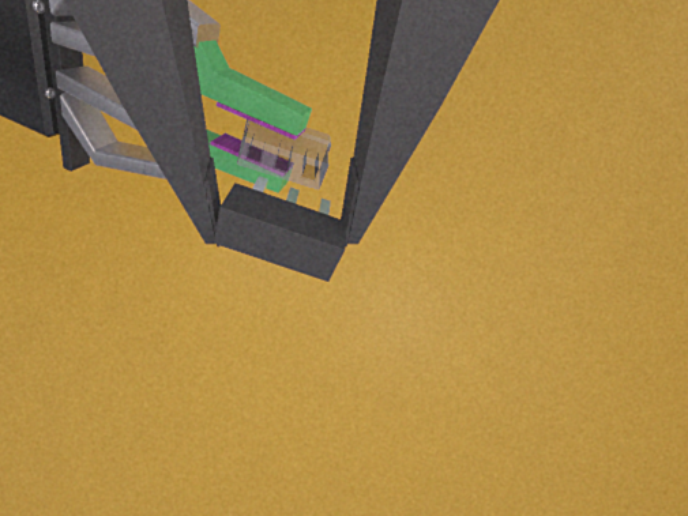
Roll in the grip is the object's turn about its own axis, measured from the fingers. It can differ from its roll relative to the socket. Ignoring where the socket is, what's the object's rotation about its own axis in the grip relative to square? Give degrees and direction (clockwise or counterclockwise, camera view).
16° clockwise

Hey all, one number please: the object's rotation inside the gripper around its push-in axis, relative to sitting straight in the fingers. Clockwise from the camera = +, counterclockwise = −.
16°

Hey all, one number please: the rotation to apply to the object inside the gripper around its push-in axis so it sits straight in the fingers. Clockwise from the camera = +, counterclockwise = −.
-16°

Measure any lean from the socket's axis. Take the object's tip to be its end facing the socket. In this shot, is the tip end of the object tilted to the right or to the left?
It's tilted to the right.

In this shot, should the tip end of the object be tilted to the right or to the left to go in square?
It should be tilted to the left.

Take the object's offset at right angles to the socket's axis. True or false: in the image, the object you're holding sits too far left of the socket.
False

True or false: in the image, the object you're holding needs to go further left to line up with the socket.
True

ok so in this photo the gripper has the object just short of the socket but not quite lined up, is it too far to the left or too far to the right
too far to the right

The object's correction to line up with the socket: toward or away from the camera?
Toward

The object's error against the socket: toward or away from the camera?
Away

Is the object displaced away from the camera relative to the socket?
Yes
